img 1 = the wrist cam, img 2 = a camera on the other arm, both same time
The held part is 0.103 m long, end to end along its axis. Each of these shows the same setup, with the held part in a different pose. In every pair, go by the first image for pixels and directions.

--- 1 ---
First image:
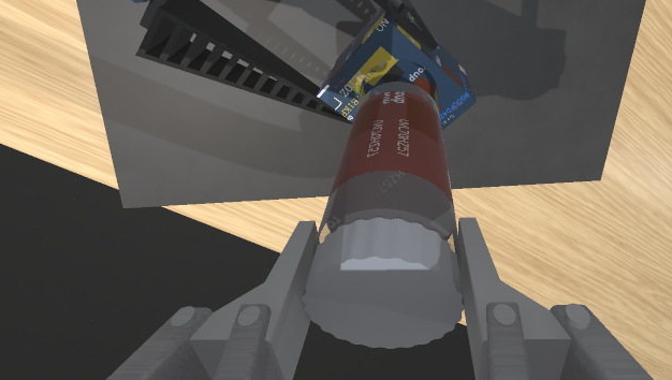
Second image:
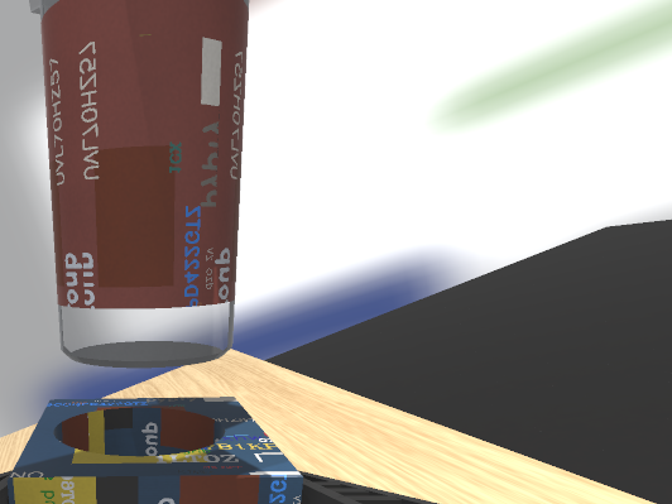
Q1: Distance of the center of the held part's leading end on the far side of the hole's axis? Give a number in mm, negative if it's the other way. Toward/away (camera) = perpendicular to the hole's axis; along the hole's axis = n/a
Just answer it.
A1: +3

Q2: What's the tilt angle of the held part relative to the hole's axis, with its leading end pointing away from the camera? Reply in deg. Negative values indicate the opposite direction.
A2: +1

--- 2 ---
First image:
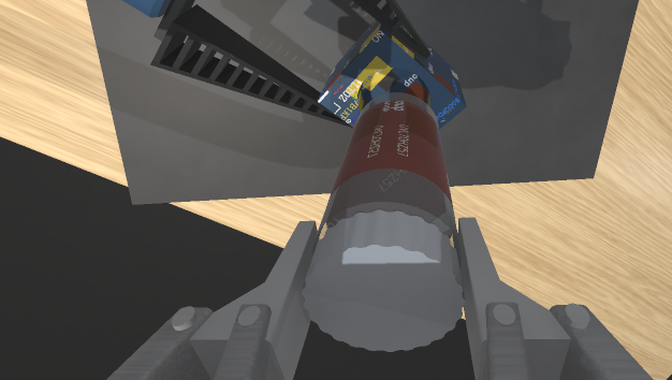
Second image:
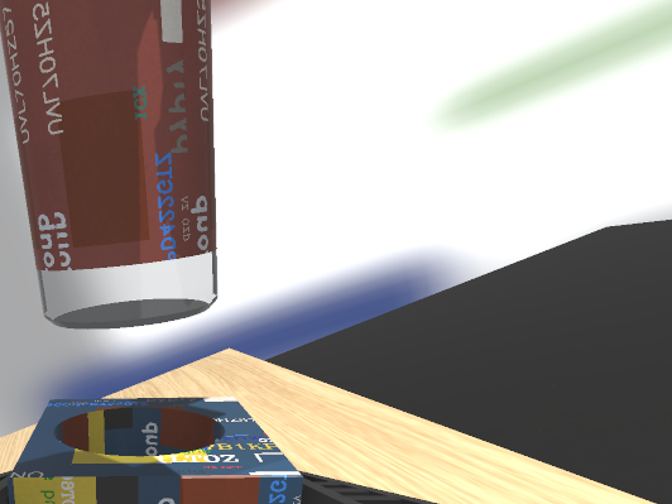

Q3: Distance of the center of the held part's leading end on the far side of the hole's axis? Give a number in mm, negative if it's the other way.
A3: 0

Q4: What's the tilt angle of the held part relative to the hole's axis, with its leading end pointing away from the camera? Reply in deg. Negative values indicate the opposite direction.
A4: +7
